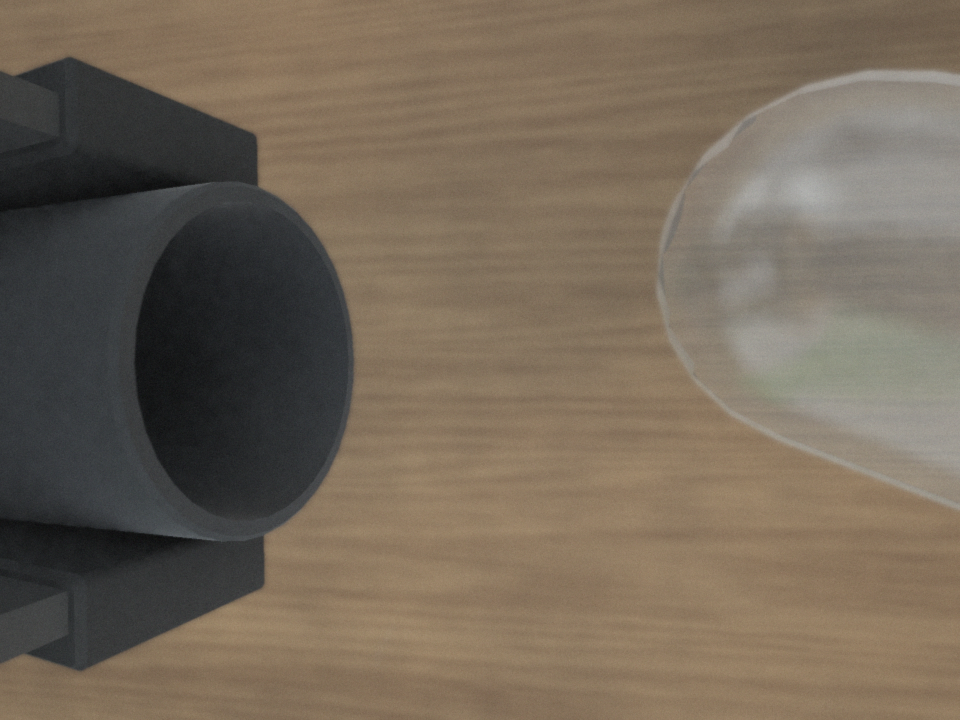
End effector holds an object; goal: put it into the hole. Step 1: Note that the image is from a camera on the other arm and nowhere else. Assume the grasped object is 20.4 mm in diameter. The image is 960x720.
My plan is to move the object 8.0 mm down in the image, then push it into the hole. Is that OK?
Not yet. Swing the object's back end 21° up in the image and 8° farther from the camera, pivoting on its tip. Then make that move, and guide it straight in.
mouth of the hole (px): (266, 360)
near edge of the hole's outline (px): (135, 382)
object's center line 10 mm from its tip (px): (847, 270)
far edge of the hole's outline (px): (347, 347)
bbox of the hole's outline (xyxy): [135, 202, 347, 519]
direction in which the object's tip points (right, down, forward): [-0.85, -0.35, 0.40]
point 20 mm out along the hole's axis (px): (512, 356)
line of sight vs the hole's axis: 52°
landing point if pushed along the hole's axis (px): (265, 257)
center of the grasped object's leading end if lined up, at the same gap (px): (674, 354)
